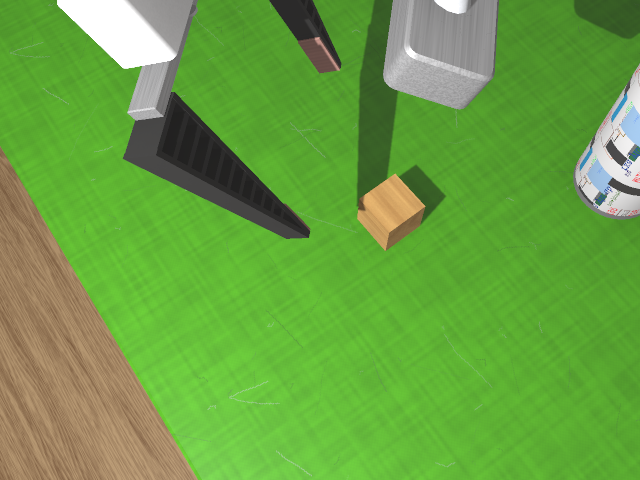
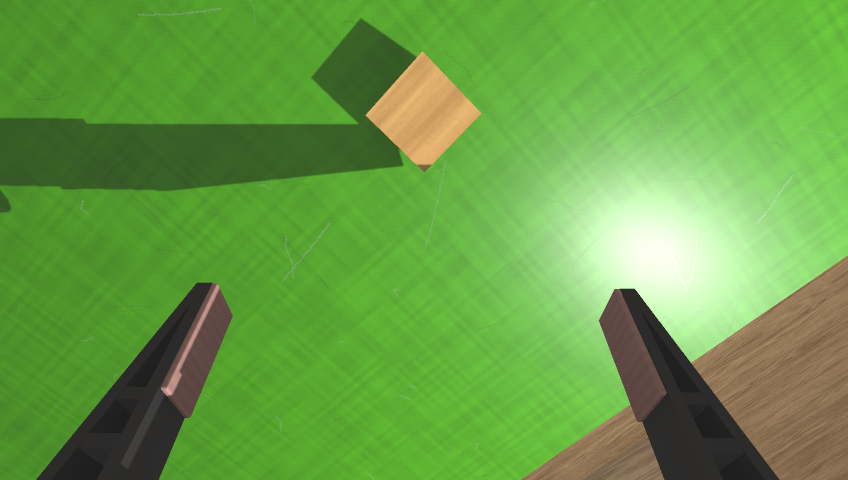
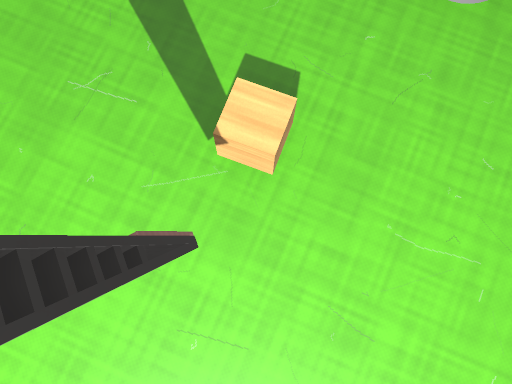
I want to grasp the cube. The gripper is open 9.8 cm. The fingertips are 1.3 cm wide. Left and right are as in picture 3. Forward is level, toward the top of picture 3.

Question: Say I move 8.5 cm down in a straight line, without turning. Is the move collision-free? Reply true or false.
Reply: false
